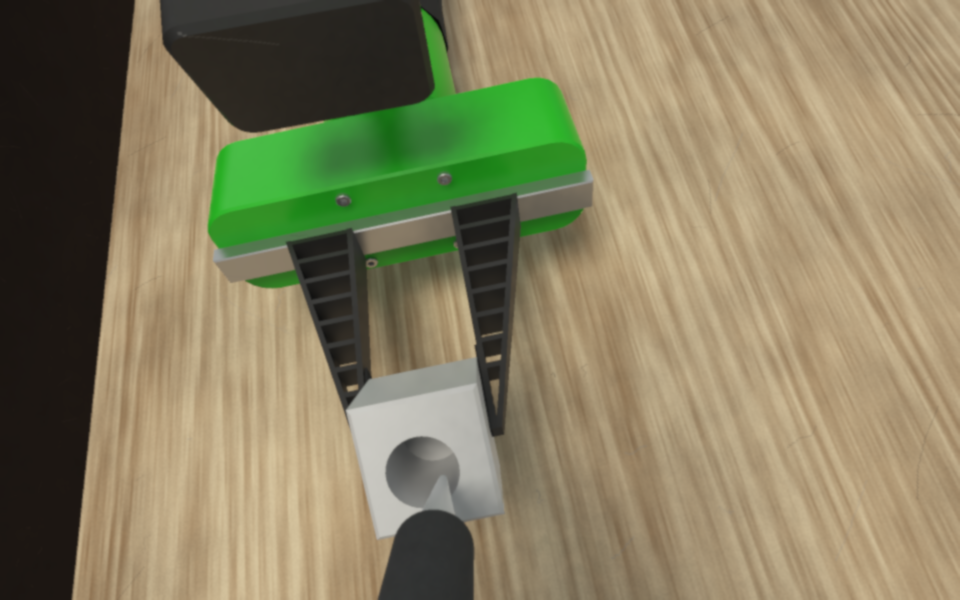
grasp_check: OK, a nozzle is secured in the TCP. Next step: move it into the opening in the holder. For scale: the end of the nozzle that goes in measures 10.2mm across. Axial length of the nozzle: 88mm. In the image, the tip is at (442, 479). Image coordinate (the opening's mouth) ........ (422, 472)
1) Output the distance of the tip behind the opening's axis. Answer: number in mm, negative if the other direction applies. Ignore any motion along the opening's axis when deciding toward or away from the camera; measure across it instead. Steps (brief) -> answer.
Tip at (442, 479), opening at (422, 472)
Gap along the axis ≈ 0.2 mm
Pushed straight in, it lands at (443, 478)
Its miss has a component of 2.7 px away from the viewer
Scale that way ≈ 3.99 px/mm
Offset = 2.7 / 3.99 = 0.7 mm
So: 0.7
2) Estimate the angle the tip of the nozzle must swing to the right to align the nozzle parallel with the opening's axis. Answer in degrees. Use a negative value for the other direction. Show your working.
Tip at (442, 479)
30 mm back along its center line: (434, 540)
If it were straight, that would be at (434, 540)
The difference has a component of 0.0 px to the left
At about 5.18 px/mm, that's 0.0 / 5.18 = 0.0 mm
Its back end leans asin(0.0 / 30) = 0° that way
So: 0
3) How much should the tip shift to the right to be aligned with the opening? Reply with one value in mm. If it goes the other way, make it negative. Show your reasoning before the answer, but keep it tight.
Tip at (442, 479), opening at (422, 472)
Gap along the axis ≈ 0.2 mm
Pushed straight in, it lands at (443, 478)
Its miss has a component of 21.2 px to the right
Scale that way ≈ 4.14 px/mm
Offset = 21.2 / 4.14 = 5.1 mm
So: -5.1
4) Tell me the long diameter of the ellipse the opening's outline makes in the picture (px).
75
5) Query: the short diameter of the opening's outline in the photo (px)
71
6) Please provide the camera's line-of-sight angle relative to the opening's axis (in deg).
22
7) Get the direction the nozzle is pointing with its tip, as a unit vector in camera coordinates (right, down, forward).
[-0.01, -0.10, 0.99]
